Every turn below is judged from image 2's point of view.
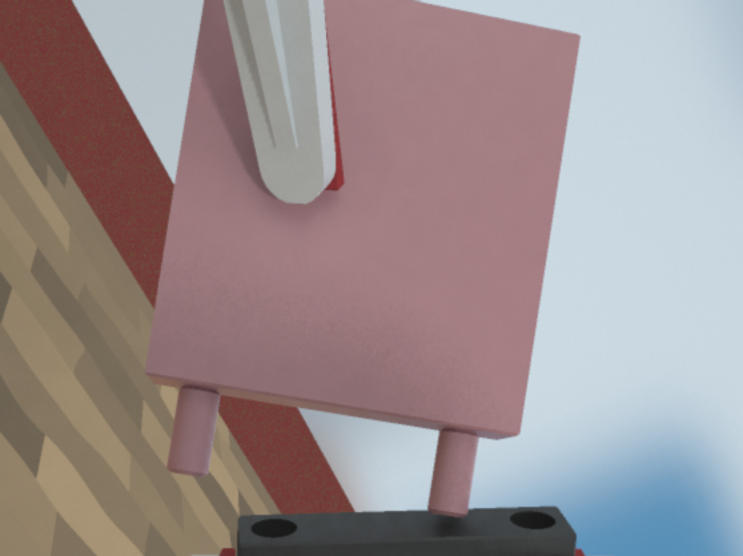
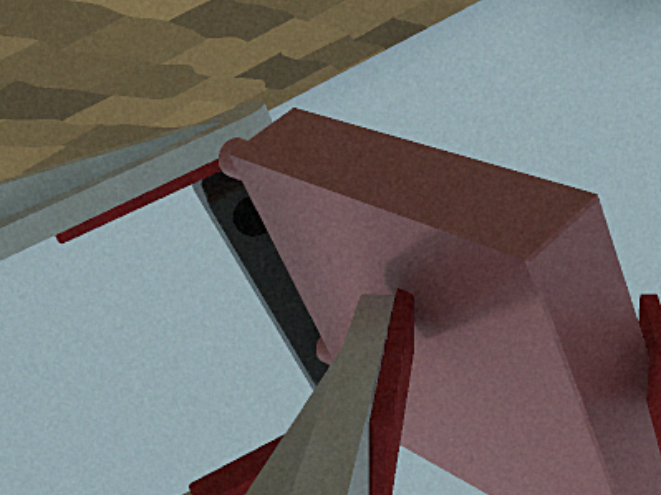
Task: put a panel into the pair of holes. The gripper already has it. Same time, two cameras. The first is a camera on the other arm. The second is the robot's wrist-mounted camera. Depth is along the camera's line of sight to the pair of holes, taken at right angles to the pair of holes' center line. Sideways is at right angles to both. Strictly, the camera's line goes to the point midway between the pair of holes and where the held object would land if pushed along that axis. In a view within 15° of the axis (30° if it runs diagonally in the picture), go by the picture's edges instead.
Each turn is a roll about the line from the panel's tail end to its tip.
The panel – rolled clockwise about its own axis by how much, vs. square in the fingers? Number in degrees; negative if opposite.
-27
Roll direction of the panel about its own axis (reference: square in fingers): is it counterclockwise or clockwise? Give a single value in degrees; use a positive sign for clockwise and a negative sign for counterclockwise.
-27
